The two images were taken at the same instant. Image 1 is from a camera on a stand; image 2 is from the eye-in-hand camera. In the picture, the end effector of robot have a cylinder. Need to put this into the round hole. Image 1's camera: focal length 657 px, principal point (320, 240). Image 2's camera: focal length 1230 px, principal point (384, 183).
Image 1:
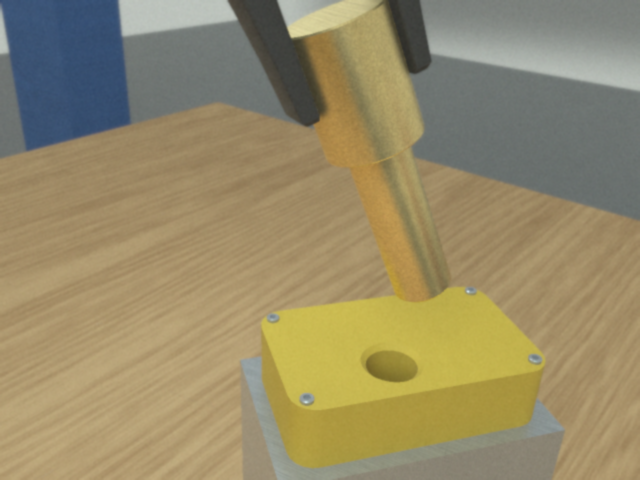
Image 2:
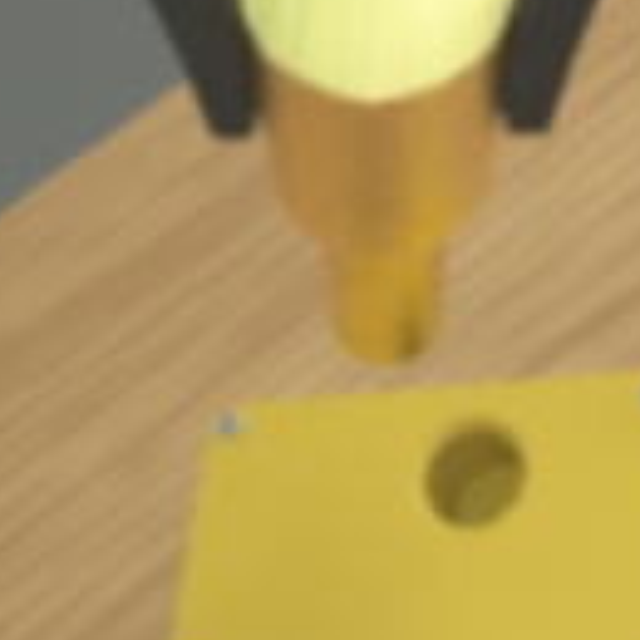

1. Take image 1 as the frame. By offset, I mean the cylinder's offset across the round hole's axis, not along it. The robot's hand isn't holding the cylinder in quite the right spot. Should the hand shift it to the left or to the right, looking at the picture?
It should shift it to the left.
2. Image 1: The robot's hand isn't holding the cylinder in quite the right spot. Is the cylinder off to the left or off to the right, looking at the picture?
It's off to the right.
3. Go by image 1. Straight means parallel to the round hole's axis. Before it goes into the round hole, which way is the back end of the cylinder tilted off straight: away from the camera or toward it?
The back end is tilted 6.6° toward the camera.
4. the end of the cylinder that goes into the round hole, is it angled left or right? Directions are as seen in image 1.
right
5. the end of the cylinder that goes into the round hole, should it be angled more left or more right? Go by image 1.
left
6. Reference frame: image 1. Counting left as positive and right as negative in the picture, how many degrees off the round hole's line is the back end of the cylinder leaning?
21.0°
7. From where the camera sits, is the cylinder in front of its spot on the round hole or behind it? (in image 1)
in front
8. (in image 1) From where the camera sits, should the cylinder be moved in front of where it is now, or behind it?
behind
